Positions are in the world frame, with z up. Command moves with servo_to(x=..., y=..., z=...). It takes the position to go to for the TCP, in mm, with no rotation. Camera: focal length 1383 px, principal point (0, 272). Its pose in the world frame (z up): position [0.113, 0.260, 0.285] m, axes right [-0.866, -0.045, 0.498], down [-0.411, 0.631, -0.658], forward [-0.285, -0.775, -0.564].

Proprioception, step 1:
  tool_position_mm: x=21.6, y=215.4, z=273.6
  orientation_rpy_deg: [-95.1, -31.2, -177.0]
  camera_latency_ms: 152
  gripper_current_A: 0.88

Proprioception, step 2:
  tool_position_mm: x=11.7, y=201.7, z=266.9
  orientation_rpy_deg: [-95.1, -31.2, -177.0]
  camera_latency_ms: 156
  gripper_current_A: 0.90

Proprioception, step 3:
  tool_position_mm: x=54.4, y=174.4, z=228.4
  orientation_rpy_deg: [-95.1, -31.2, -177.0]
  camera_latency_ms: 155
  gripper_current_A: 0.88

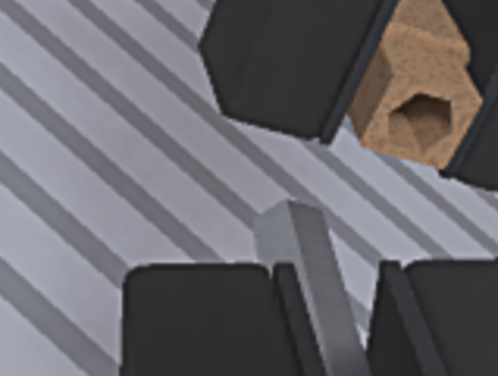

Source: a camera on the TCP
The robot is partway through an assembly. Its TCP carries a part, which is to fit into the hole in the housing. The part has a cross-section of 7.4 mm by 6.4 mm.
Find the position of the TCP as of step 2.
x=11.7, y=201.7, z=266.9
